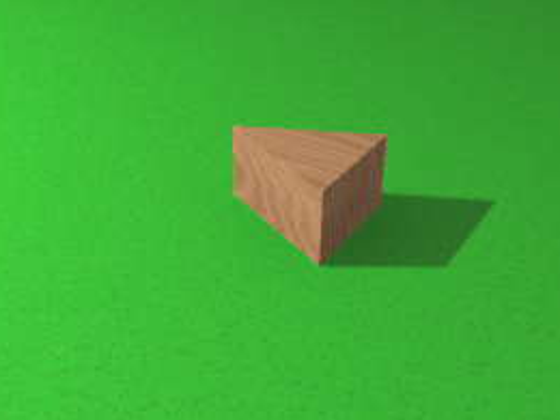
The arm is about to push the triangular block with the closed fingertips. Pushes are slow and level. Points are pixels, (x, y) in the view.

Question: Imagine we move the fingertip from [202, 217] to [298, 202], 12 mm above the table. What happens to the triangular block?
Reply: It slides along with almost no turn.
